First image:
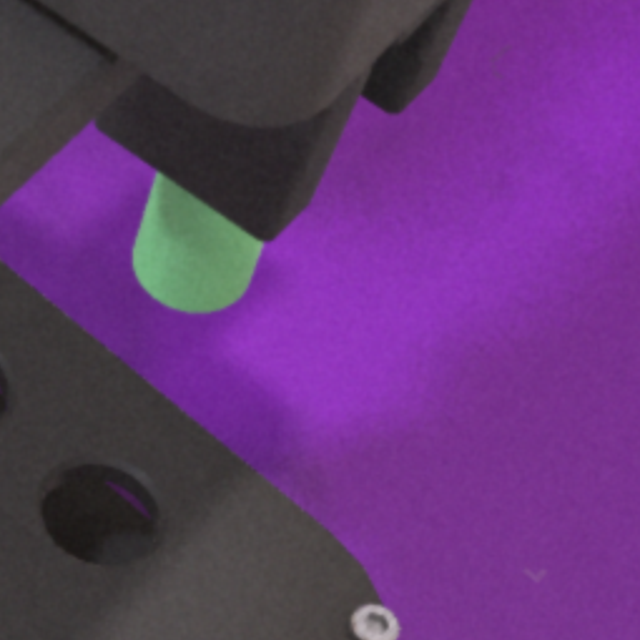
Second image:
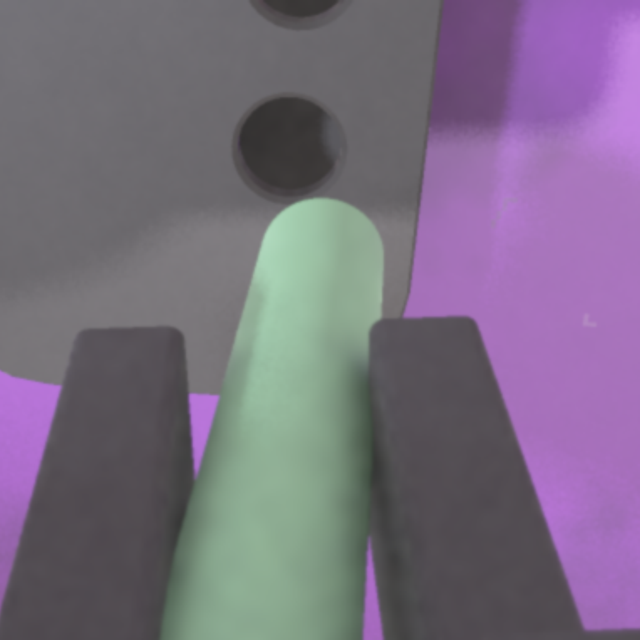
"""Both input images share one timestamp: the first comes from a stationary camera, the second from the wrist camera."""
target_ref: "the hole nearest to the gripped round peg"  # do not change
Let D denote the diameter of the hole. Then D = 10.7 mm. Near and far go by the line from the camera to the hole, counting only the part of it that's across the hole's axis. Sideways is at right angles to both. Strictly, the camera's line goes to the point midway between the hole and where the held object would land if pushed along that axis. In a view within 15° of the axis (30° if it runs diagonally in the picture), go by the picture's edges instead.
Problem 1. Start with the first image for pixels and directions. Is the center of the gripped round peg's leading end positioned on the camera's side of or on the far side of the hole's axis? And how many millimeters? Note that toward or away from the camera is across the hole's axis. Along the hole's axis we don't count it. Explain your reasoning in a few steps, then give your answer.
The first image: tip at (192, 262), hole at (102, 510)
The second image: tip at (322, 256), hole at (289, 149)
Let g be the gap along the axis, d the offset away from the first image's camera, and s the offset to the right in the first image
s ≈ -0.4 mm
In the first image it looks 21.6 mm out along the axis: 0.57 g + 0.82 d = 21.6
In the second image it looks 3.3 mm across the axis (right is positive): 0.91 d + 0.42 s = 3.3
Solving: g = 32.4 mm, d = 3.8 mm
=> Far side, 3.8 mm
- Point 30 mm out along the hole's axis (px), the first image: (177, 317)
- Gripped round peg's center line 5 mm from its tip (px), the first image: (203, 228)
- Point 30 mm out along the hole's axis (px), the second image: (280, 264)
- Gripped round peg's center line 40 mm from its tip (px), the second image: (274, 548)
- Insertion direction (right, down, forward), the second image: [0.01, -0.49, 0.87]
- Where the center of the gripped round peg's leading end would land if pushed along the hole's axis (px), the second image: (323, 133)
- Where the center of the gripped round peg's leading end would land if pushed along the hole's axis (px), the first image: (110, 476)
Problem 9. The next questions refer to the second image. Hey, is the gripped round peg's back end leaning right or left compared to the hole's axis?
Left
